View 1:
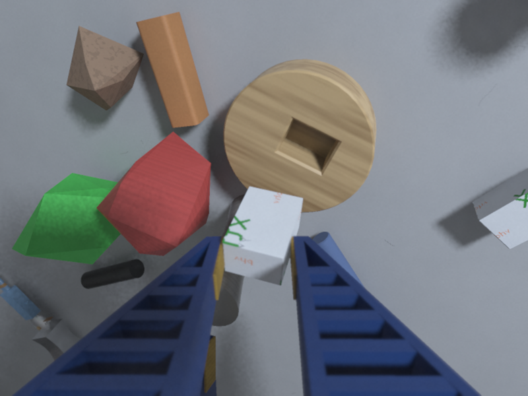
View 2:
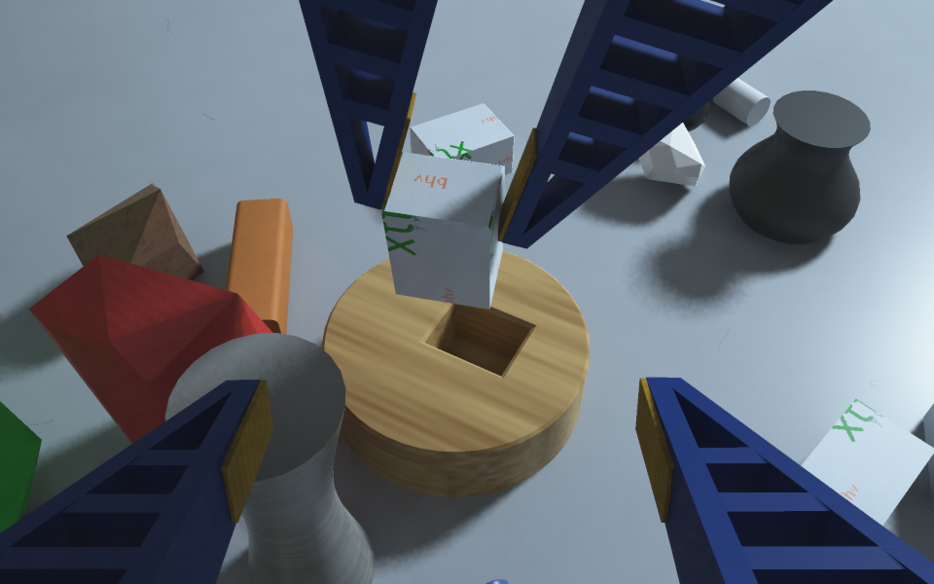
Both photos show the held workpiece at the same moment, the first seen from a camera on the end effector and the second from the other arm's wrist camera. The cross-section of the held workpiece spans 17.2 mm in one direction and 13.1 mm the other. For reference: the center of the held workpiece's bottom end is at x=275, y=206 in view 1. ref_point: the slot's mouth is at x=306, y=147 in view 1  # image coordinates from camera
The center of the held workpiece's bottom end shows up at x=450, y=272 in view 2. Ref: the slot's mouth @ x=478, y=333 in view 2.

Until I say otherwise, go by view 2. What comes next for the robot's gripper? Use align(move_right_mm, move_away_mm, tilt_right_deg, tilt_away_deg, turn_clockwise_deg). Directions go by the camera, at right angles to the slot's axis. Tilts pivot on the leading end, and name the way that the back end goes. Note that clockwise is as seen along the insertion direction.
align(5.6, 8.2, 1, 9, 17)
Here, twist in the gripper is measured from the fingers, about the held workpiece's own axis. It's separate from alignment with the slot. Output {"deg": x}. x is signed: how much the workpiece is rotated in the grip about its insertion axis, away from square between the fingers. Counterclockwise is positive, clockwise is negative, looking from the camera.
{"deg": -3}
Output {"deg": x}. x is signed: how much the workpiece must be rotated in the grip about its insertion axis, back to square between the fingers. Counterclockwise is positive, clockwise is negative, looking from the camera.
{"deg": 3}
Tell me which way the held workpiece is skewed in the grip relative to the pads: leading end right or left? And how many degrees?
right, 16°
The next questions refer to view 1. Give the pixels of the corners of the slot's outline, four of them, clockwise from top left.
x=292, y=119, x=338, y=142, x=320, y=173, x=277, y=151
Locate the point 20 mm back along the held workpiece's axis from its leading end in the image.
x=256, y=253
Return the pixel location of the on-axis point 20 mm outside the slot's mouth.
x=295, y=172
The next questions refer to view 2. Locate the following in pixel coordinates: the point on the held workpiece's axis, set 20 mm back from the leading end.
x=445, y=204
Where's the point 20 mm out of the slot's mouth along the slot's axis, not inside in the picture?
x=479, y=269
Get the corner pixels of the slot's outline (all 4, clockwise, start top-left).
x=456, y=295, x=531, y=326, x=501, y=373, x=424, y=340
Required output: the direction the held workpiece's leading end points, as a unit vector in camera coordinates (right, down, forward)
[0.02, 0.54, 0.84]
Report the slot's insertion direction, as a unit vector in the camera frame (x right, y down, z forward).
[0.00, 0.66, 0.75]
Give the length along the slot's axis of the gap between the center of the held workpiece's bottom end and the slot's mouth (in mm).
28.0 mm
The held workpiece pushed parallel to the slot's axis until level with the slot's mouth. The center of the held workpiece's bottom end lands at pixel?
x=451, y=364
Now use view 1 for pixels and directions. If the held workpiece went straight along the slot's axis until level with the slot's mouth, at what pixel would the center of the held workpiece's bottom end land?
x=293, y=166
